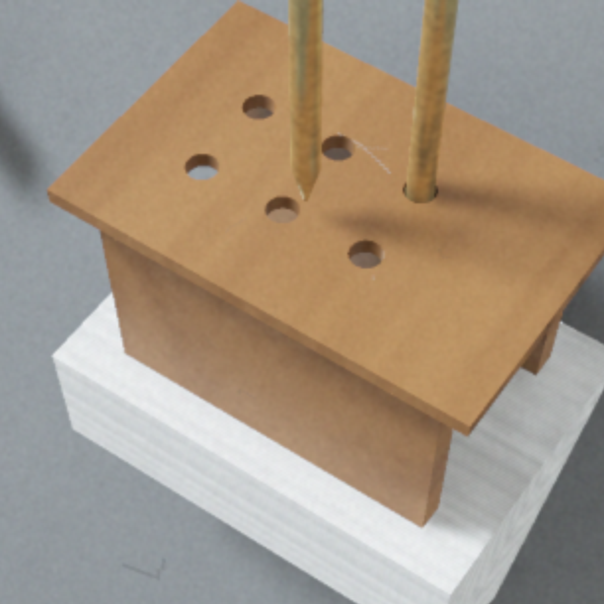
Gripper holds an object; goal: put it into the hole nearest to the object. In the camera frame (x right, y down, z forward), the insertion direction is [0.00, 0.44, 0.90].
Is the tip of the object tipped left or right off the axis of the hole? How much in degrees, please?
0°
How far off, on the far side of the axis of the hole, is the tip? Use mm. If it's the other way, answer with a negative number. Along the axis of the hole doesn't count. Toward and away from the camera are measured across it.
-0.7
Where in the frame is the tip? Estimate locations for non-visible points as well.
(306, 199)
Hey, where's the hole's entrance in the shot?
(282, 209)
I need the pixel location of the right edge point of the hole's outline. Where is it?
(300, 209)
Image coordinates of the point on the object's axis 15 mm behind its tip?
(305, 59)
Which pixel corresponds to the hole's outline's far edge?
(282, 196)
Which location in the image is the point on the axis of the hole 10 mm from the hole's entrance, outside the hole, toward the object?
(280, 123)
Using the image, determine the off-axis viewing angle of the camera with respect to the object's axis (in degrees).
43°
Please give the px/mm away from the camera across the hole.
8.8
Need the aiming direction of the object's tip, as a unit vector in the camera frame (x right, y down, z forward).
[0.00, 0.44, 0.90]
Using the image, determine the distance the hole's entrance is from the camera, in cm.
12.1 cm
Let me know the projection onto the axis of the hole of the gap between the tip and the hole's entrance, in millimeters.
2.0 mm
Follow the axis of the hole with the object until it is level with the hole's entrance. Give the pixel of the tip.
(306, 215)
